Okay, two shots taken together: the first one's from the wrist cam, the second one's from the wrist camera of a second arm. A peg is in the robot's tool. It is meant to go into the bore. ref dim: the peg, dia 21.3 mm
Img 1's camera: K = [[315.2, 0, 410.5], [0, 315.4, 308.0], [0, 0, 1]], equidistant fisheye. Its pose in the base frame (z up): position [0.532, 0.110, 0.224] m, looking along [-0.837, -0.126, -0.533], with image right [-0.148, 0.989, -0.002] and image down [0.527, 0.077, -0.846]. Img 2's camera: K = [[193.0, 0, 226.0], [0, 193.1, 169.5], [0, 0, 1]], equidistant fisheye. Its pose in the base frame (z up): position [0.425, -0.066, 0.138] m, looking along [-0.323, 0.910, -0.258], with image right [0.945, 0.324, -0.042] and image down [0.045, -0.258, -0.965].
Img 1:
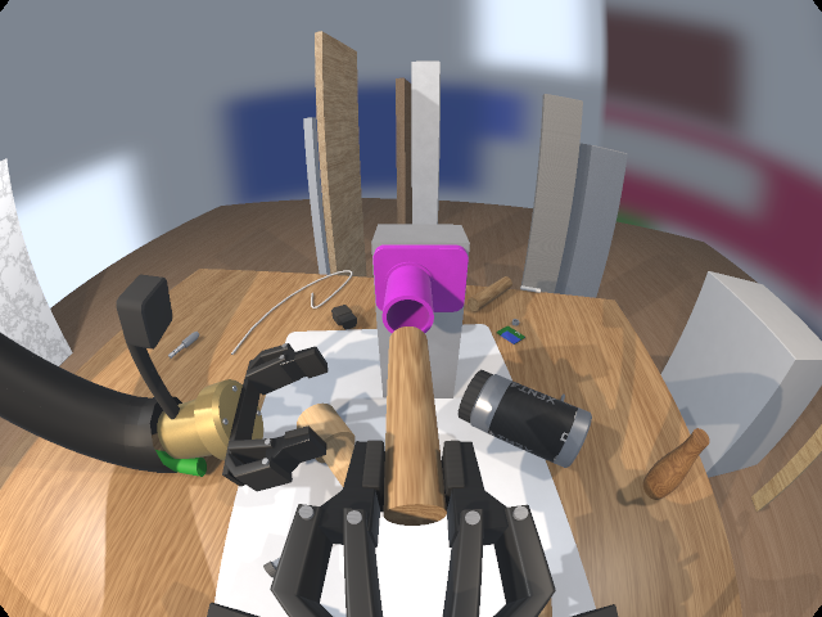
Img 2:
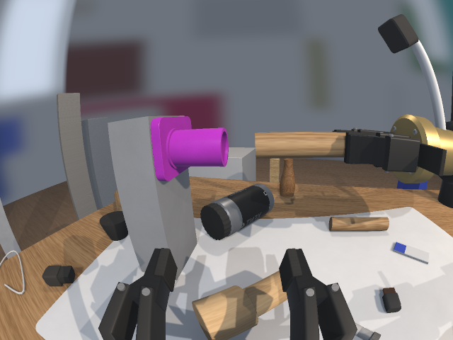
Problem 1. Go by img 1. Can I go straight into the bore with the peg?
Not yet. Tilt the peg's back end 2° to the left, pivoting on its leading end. Then guide it straight in.
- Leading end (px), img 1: (408, 342)
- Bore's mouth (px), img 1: (408, 318)
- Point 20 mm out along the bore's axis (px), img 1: (407, 337)
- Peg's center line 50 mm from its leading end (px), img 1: (411, 411)
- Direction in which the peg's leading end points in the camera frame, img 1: [-0.03, -0.52, 0.86]
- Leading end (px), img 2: (255, 145)
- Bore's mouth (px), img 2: (224, 147)
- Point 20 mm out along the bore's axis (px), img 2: (249, 146)
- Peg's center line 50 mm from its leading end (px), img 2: (314, 144)
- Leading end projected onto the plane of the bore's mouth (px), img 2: (225, 146)
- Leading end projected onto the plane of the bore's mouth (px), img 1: (409, 316)

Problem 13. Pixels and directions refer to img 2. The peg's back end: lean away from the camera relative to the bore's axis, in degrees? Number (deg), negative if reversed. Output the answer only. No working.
2

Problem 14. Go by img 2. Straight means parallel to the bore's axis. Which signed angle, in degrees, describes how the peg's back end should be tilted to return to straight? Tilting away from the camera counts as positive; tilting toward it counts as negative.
-2°

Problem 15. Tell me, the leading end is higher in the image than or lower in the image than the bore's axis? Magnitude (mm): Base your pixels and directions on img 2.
Higher, 1.0 mm

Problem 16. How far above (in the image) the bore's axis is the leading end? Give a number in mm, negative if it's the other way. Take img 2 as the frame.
1.0
